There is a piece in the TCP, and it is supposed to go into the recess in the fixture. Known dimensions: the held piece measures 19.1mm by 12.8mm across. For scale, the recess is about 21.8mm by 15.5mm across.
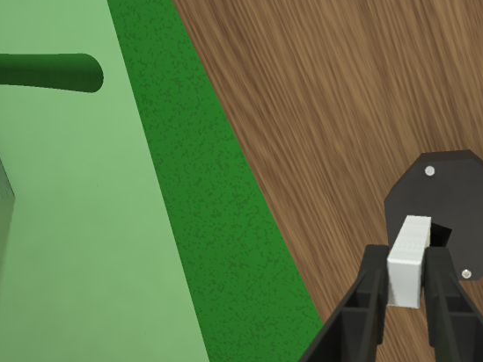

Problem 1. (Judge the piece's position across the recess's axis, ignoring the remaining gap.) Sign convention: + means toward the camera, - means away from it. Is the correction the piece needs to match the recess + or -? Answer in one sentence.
The correction is -.
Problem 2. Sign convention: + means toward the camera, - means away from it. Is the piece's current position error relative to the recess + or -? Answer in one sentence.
The error is +.
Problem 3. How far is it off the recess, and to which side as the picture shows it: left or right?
10.8 mm to the left
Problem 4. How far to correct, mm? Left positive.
-10.8 mm
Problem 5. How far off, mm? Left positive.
10.8 mm
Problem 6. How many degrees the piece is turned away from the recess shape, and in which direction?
16° counterclockwise
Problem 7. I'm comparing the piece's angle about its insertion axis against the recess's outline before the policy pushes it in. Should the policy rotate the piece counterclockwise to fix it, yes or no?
No.
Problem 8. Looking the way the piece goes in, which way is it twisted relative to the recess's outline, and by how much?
Counterclockwise, 16°
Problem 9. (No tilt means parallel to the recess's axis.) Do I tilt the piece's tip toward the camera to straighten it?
Yes.
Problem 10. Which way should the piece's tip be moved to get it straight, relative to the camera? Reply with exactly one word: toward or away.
toward
